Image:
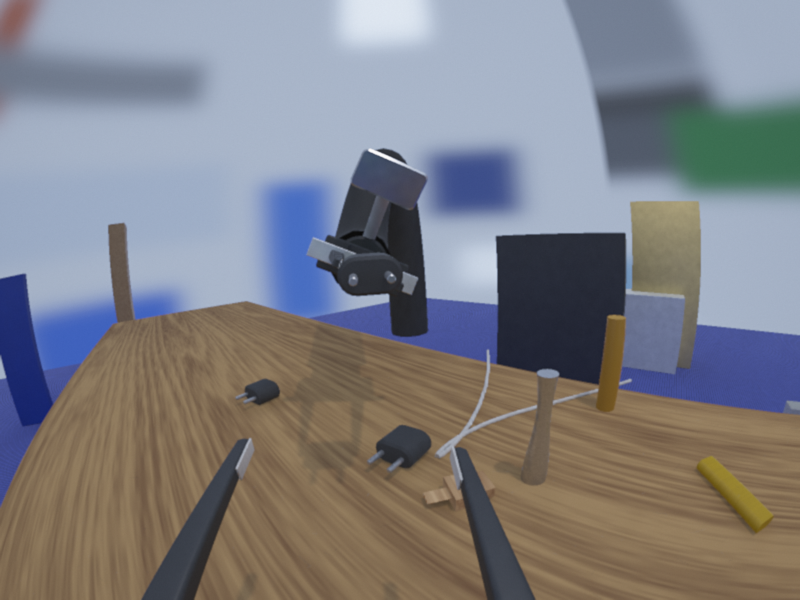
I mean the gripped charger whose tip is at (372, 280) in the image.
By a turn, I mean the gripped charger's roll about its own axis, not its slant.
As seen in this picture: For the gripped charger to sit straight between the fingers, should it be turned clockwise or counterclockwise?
Clockwise

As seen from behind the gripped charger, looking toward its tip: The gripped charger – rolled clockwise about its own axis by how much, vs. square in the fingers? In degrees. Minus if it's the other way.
25
